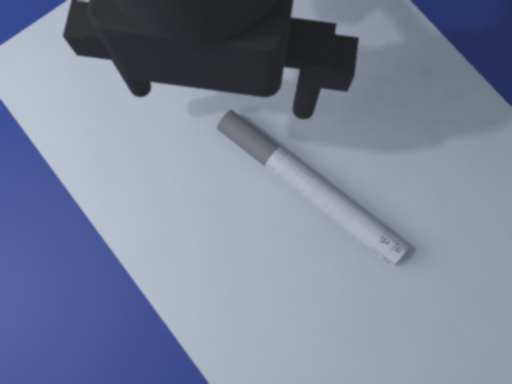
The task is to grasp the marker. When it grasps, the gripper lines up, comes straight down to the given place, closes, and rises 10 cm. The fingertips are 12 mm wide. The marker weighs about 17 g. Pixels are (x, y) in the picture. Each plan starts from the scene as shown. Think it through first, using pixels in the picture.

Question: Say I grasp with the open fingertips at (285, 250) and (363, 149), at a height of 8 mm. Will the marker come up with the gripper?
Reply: Way in: clear.
The fingers overlap it by 8 mm from their tips.
Width at the pads: 15 mm
Once gripped, the pads press on it about 5° from head-on.
Weight: about 17 g
Center of mass: (309, 185), 13 mm horizontally from the middle of where it's gripped
The pads can hold that.
Answer: Yes.

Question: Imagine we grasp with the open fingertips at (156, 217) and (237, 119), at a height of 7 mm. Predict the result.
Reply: Way in: a finger hits the marker at (237, 115).
Answer: A finger hits the marker on the way in.

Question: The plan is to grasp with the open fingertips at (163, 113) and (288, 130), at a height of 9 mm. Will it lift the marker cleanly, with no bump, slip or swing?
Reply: Way in: clear.
The fingers overlap it by 8 mm from their tips.
They meet a corner or a slope.
That's too steep for friction to hold.
Answer: No

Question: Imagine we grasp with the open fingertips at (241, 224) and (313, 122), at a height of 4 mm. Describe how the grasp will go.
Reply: Way in: clear.
The fingers overlap it by 12 mm from their tips.
Width at the pads: 15 mm
Once gripped, the pads press on it head-on.
Weight: about 17 g
Center of mass: (309, 185), 21 mm horizontally from the middle of where it's gripped
The pads can hold that.
Answer: It's held firmly, and lifts cleanly.

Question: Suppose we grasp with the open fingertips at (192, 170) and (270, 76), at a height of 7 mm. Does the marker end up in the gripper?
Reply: Way in: clear.
The fingers overlap it by 10 mm from their tips.
Width at the pads: 15 mm
Once gripped, the pads press on it head-on.
Weight: about 17 g
Center of mass: (309, 185), 66 mm horizontally from the middle of where it's gripped
The pads can hold that.
Answer: Yes.
